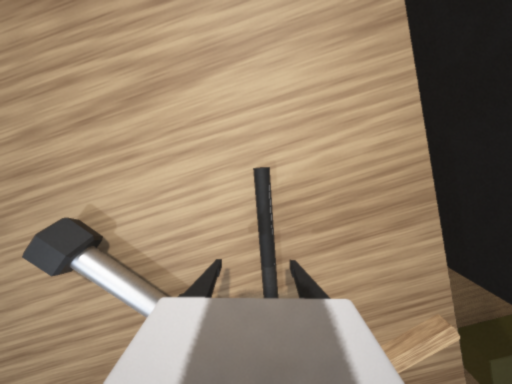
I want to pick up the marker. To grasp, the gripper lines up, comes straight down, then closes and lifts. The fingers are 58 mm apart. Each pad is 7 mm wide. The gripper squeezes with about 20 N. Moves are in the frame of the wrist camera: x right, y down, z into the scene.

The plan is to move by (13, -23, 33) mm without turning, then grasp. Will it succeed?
Yes
